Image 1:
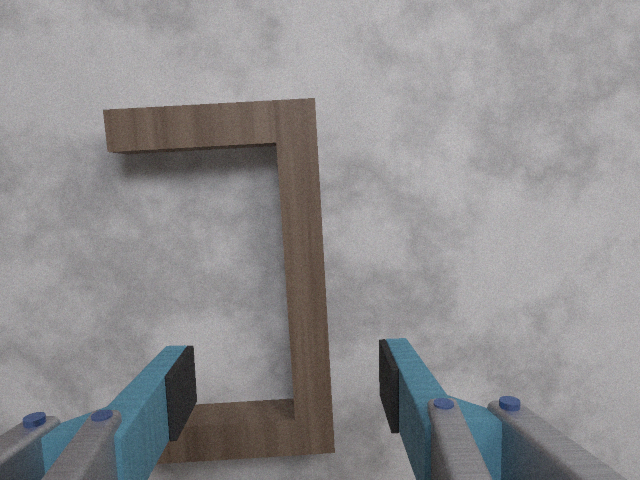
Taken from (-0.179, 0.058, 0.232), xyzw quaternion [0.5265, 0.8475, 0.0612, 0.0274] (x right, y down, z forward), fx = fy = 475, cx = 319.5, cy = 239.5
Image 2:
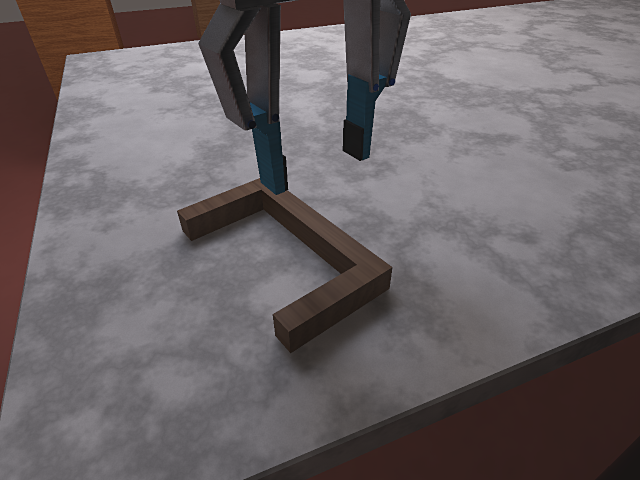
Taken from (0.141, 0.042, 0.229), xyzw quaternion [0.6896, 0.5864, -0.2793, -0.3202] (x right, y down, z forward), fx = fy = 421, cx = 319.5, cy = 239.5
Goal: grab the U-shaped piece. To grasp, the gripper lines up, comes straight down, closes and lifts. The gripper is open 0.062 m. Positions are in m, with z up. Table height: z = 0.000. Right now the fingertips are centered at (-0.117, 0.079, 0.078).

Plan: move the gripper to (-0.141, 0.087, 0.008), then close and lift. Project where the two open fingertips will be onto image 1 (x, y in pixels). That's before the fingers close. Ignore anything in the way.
(267, 277) and (396, 273)

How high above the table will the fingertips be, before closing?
0.008 m

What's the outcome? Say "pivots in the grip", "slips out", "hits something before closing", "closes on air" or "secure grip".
secure grip
